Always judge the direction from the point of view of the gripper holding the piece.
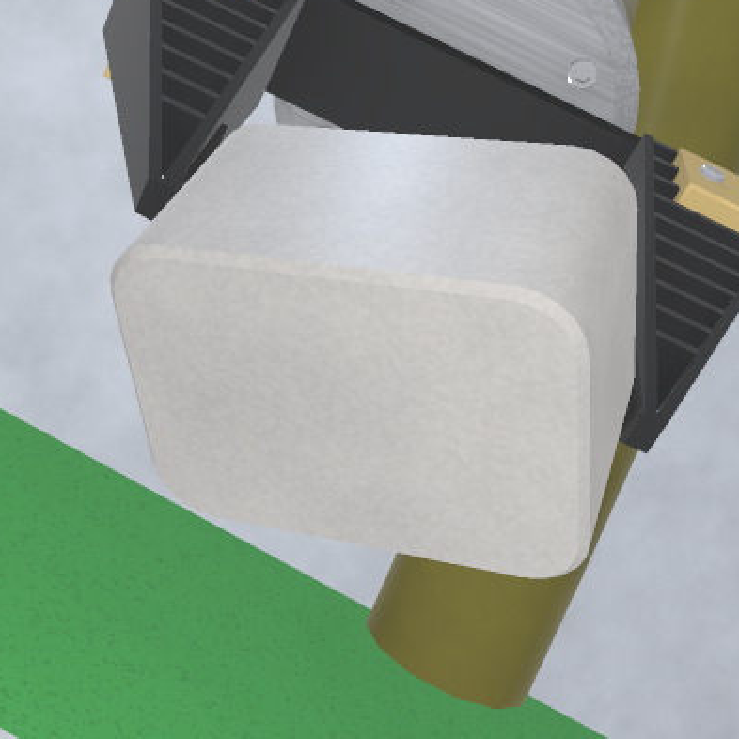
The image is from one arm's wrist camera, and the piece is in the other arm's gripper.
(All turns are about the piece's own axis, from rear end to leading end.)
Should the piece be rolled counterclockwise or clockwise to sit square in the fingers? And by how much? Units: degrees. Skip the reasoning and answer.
29° counterclockwise
